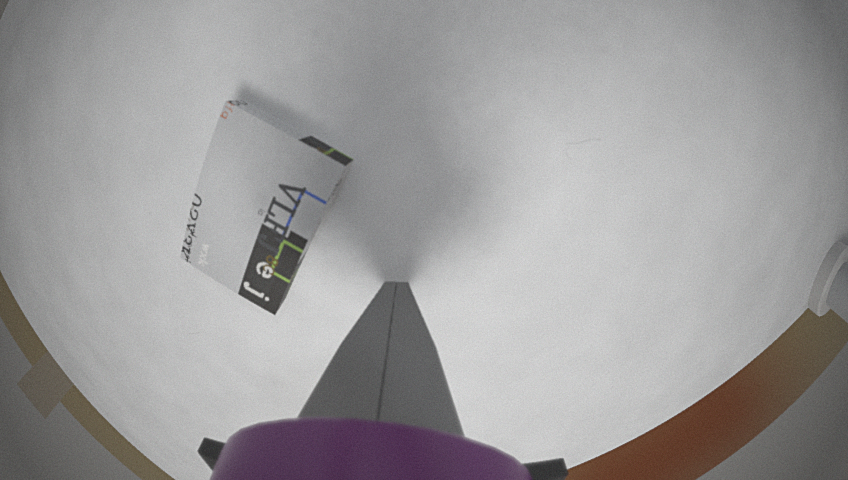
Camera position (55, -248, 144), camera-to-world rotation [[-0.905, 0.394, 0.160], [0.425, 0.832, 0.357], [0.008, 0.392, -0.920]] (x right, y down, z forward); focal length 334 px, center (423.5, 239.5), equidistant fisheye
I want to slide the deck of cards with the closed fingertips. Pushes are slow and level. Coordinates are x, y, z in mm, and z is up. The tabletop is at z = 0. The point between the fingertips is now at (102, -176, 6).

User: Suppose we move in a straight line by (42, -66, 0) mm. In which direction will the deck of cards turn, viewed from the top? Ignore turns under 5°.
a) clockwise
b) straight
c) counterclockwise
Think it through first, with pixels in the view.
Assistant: The push goes from (396, 290) to (256, 210).
In the view, it goes mostly left.
The center of mass is at (254, 211).
The push's line passes through the center of mass.
Pushing left, through the center of mass, slides it with almost no turn.
Answer: b

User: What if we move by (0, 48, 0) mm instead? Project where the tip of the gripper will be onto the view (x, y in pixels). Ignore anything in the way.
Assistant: (437, 356)
